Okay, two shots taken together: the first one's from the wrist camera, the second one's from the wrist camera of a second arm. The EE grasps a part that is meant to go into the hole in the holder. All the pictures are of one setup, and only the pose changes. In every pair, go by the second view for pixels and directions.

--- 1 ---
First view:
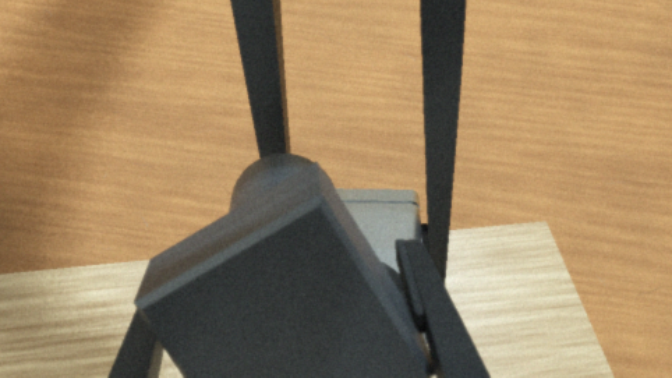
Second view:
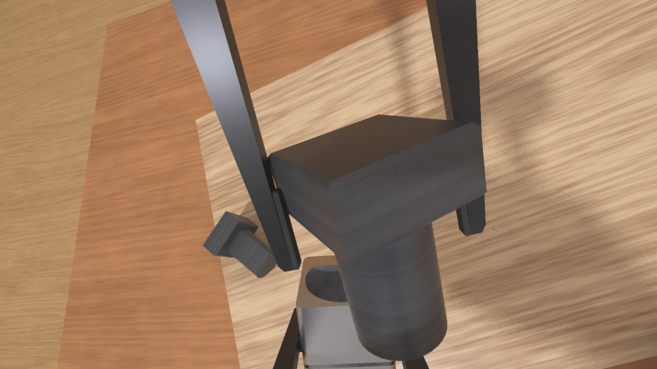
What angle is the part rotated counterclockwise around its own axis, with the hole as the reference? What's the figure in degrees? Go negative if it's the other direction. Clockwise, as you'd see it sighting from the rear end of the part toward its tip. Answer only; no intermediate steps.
28
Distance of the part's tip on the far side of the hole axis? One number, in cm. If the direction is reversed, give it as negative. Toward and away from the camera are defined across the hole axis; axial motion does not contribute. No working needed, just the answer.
-2.26
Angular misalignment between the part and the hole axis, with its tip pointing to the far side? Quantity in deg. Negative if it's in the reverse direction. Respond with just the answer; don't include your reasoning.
4

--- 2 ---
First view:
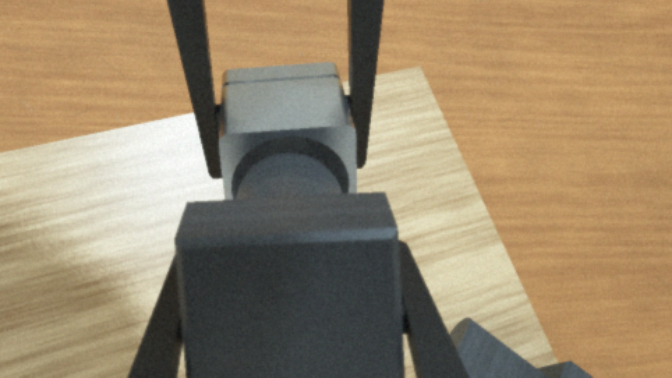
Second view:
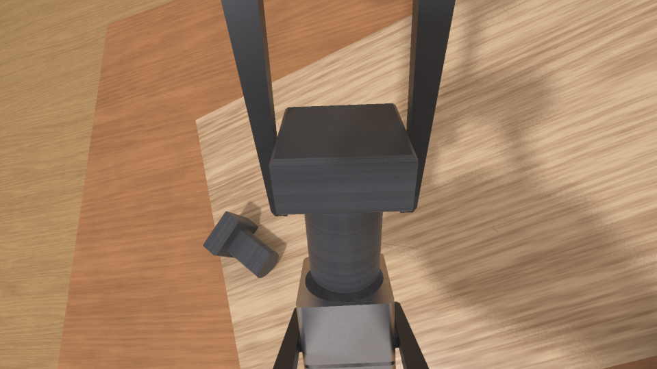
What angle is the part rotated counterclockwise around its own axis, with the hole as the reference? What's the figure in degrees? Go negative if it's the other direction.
0
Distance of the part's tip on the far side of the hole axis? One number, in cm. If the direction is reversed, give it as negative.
0.21
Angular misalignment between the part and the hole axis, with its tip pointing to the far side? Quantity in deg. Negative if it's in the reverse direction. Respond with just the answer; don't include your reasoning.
16

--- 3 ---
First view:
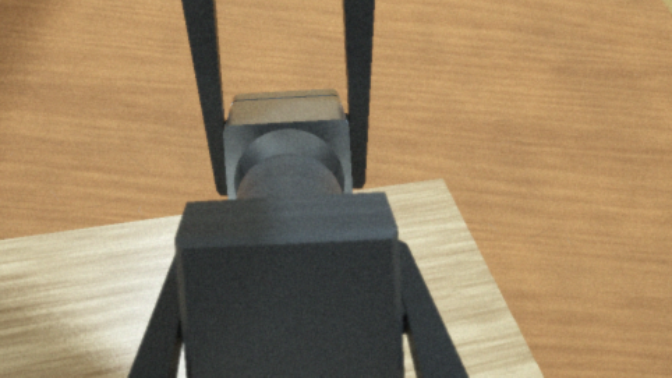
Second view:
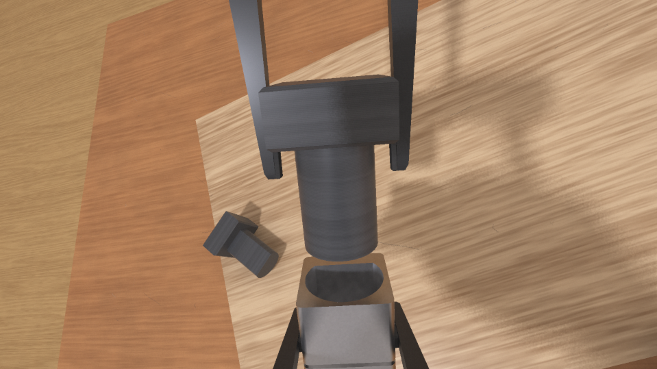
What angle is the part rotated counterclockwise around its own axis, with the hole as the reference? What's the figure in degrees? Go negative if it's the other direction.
0
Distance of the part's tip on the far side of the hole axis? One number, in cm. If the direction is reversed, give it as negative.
0.00
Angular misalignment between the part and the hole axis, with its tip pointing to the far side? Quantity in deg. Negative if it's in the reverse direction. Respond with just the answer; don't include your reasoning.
0

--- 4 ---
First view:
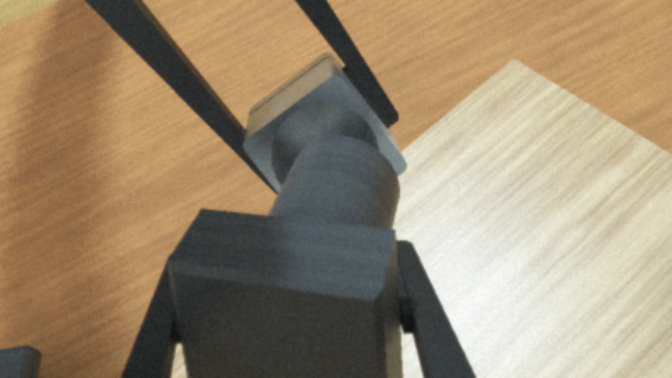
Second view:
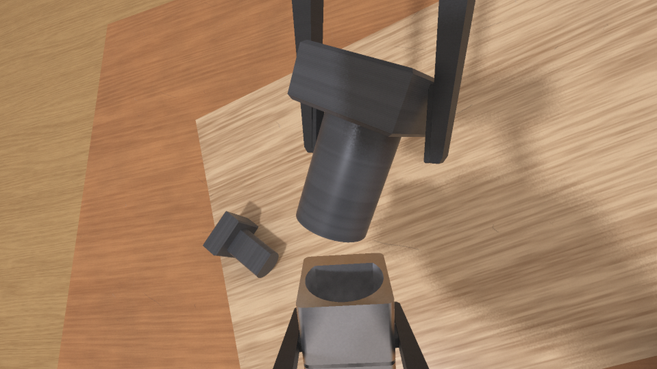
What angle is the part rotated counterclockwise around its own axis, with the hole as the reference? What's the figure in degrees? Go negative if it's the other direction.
-34
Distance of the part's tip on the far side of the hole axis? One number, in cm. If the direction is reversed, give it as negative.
0.16
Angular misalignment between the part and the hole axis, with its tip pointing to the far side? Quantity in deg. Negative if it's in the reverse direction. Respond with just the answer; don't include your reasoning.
1

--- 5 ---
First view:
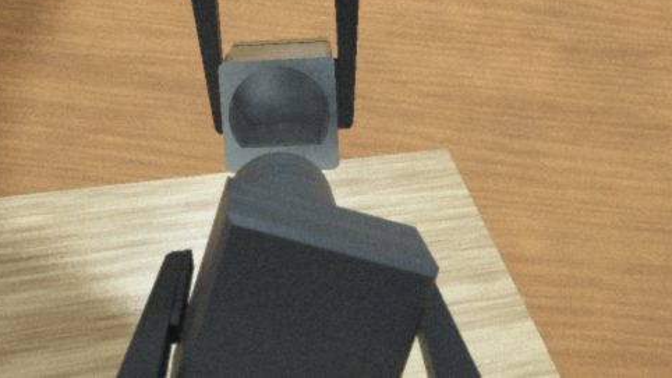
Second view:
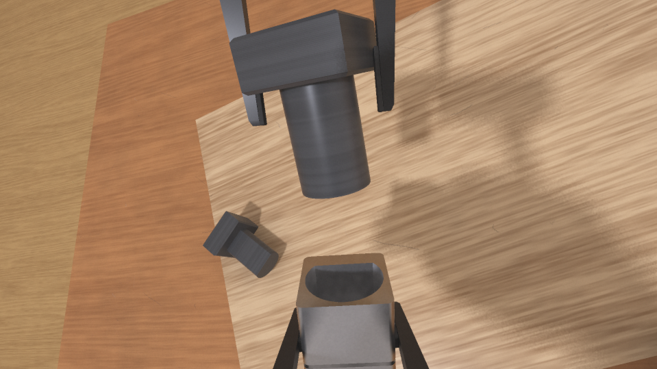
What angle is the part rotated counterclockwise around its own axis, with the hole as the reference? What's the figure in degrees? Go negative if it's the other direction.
-21
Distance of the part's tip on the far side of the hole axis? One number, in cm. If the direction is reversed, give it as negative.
1.05
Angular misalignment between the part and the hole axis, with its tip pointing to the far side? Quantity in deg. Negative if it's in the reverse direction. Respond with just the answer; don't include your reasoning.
-1
